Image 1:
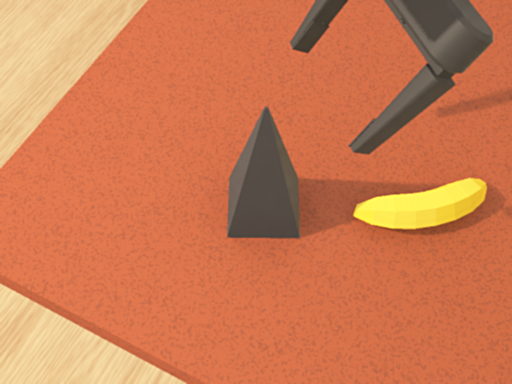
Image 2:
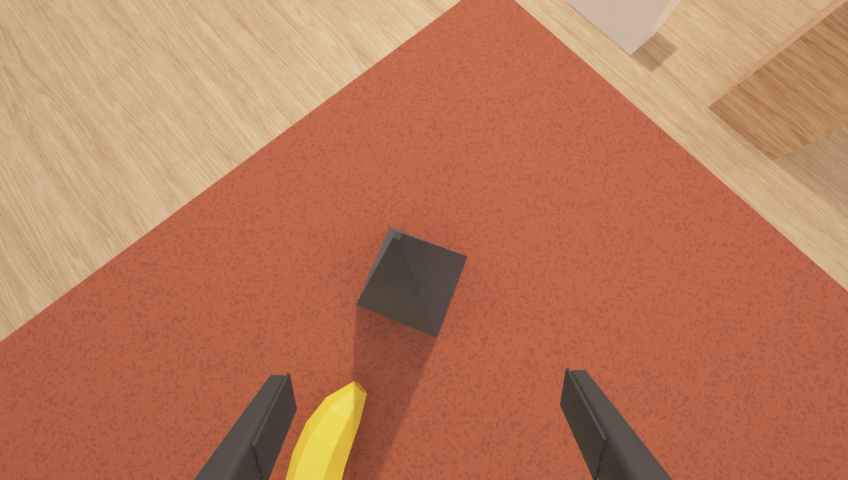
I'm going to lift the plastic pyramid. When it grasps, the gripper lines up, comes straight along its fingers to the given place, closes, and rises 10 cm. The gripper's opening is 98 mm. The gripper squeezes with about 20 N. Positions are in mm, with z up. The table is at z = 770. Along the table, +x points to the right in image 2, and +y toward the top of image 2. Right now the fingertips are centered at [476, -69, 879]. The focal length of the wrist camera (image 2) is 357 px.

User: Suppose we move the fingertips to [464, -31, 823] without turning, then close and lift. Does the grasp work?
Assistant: Yes

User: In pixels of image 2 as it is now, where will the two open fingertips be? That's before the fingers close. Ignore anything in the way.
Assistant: [314, 296] and [495, 293]

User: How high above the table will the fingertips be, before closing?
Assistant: 53 mm
